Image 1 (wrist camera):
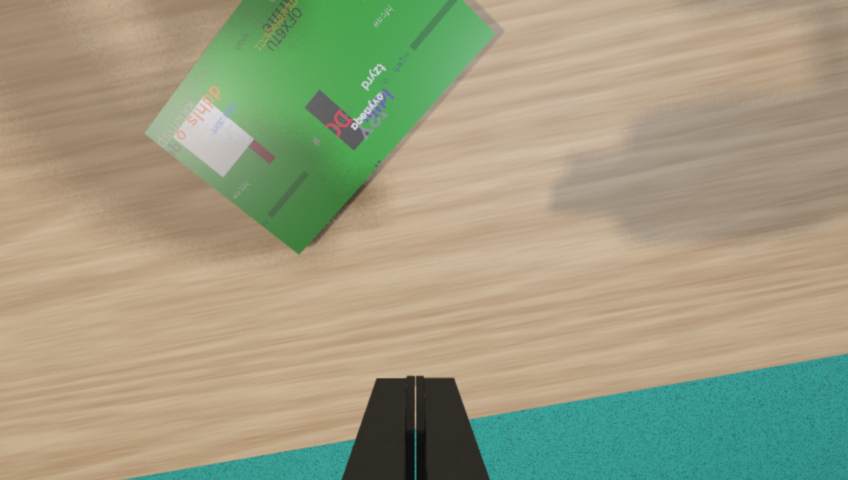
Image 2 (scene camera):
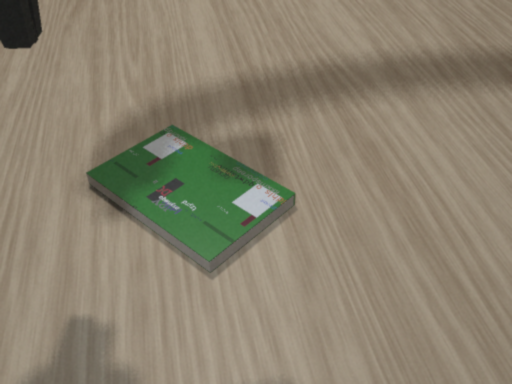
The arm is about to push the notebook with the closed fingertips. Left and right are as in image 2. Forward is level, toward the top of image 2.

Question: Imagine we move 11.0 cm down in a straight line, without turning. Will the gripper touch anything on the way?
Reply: No
